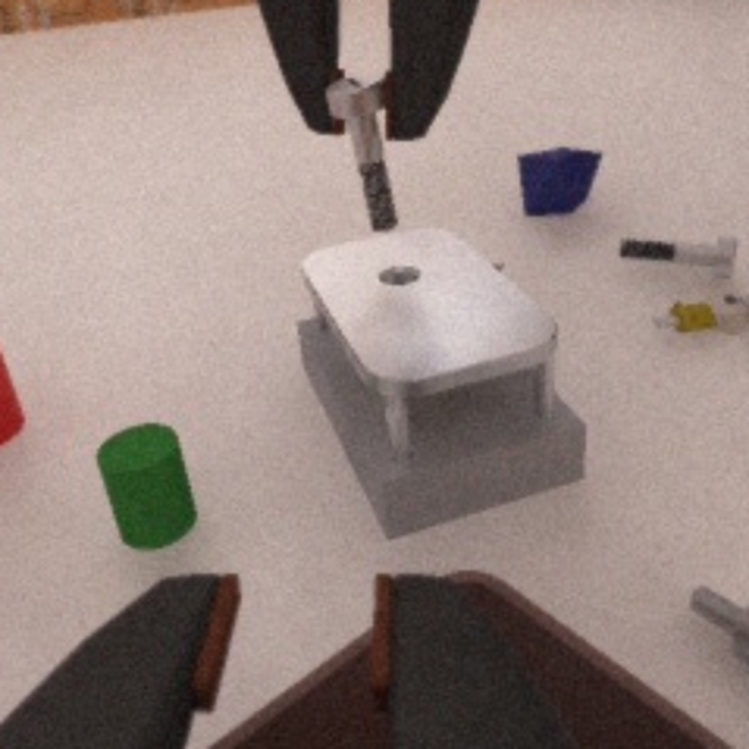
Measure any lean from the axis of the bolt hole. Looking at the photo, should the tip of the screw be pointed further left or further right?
It should be pointed further left.
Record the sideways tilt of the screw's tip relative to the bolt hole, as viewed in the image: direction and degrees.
Right, 6°
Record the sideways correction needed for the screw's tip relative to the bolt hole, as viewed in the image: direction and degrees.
Left, 6°
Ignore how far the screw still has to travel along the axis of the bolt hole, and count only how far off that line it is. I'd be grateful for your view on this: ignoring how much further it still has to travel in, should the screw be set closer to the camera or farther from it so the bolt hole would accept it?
closer
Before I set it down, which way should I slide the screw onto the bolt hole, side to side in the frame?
Right
